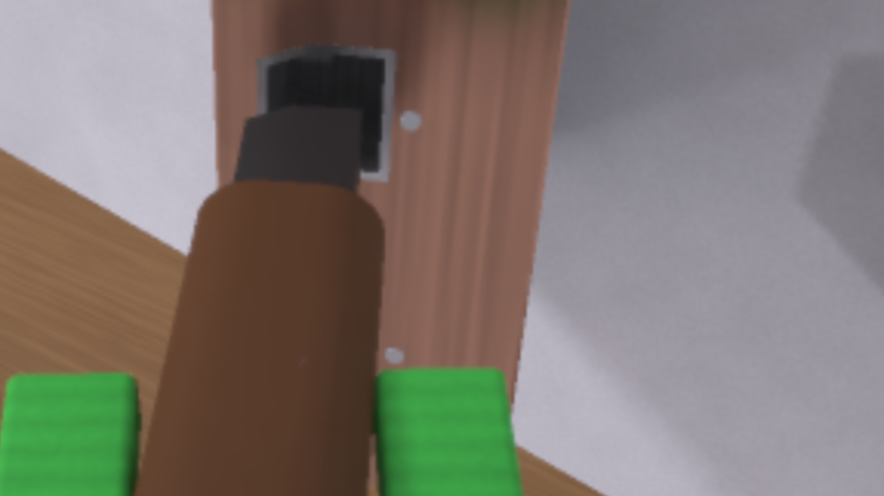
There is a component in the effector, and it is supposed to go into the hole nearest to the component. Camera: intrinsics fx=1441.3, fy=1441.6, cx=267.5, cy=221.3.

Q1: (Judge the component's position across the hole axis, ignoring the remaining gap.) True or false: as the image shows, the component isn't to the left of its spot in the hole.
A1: False
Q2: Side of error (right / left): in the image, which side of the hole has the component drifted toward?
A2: Left
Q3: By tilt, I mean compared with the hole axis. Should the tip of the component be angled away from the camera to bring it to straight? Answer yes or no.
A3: yes
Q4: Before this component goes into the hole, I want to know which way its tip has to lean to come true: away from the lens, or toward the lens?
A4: Away from the lens
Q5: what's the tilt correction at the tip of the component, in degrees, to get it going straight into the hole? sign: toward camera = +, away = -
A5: -3°
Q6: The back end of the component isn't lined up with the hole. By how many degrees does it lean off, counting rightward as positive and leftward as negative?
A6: +4°
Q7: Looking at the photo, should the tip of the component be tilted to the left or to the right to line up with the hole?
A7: To the right.
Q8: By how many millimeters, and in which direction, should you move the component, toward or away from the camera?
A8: 2.9 mm toward the camera
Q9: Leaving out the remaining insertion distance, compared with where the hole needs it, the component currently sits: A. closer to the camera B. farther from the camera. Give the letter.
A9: B
